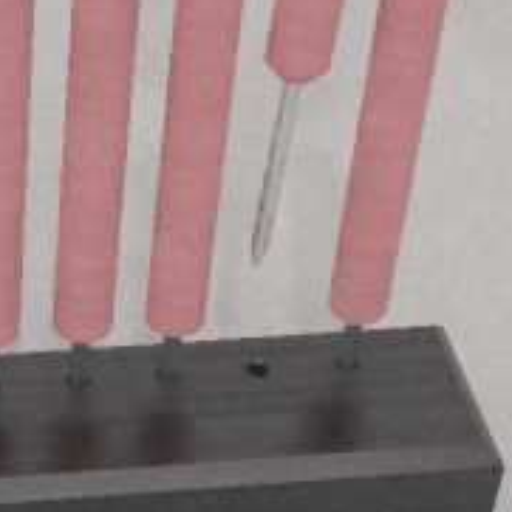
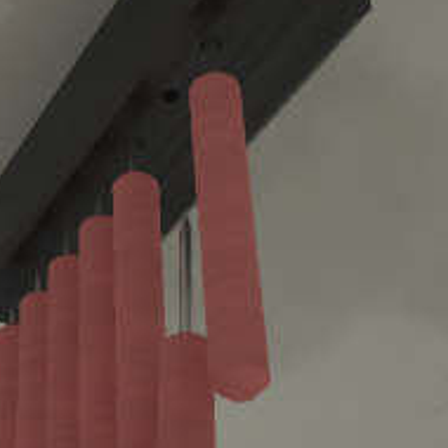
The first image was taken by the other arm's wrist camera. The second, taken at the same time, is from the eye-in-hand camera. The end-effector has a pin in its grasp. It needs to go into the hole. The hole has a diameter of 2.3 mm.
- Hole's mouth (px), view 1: (257, 368)
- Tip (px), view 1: (254, 267)
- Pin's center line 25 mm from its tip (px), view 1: (298, 54)
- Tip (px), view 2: (186, 217)
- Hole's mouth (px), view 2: (170, 97)
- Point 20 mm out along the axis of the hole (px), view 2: (177, 207)
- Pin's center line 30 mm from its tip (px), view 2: (186, 388)
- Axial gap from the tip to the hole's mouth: 17.8 mm
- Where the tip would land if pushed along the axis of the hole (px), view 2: (180, 120)
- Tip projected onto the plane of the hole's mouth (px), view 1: (237, 391)
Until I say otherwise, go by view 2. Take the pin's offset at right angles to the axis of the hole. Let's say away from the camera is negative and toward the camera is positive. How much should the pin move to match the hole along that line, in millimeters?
+4.5 mm
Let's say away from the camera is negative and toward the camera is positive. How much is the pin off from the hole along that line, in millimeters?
-4.5 mm
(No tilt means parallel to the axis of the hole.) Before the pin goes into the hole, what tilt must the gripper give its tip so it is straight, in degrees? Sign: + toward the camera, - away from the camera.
+8°
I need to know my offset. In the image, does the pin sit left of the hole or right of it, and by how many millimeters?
Right of it, 1.2 mm
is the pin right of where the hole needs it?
yes
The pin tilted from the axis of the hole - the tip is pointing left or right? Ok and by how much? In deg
Right, 3 deg
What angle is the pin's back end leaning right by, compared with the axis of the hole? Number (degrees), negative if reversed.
-3
